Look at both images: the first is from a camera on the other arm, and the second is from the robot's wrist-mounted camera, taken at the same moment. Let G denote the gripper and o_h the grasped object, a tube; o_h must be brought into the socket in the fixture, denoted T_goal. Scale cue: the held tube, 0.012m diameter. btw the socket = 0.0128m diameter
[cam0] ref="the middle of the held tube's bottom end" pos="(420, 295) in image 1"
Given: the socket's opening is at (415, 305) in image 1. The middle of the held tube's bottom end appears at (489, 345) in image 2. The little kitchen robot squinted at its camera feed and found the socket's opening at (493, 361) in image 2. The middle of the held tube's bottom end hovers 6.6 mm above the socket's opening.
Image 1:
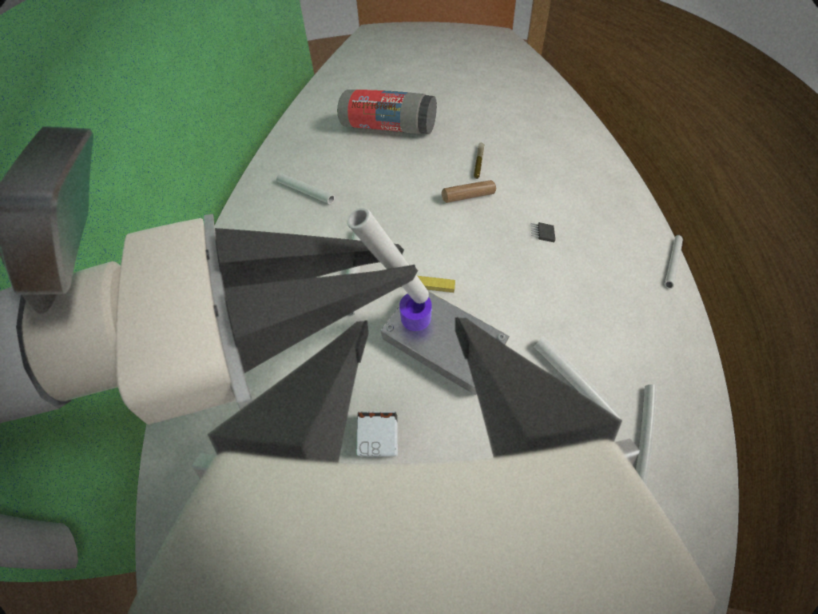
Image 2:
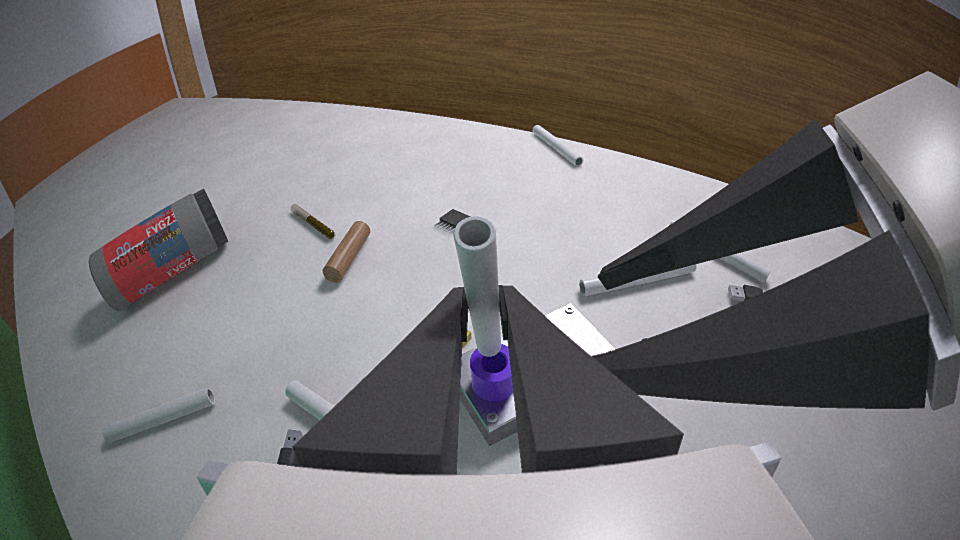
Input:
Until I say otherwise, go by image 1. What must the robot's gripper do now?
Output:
Swing the tube's top 17° right and 8° farther from the camera, pivoting on its leading end. Move the tube 3.8 mm left and 4.4 mm closer to the camera. Then guide it straight in.
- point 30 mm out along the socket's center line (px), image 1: (415, 282)
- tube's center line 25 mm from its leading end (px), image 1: (409, 281)
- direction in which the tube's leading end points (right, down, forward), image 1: [0.33, 0.34, 0.88]
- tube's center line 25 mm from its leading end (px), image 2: (486, 326)
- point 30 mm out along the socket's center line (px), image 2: (492, 322)
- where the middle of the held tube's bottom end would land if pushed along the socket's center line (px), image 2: (489, 353)
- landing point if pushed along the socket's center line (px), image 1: (420, 300)
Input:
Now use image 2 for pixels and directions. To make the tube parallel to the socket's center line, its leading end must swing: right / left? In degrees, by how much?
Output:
1° left
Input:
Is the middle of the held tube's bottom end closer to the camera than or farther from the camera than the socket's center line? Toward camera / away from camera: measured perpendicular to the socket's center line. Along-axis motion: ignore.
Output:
farther
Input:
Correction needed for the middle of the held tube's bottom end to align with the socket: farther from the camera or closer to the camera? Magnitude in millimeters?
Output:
5.4 mm closer
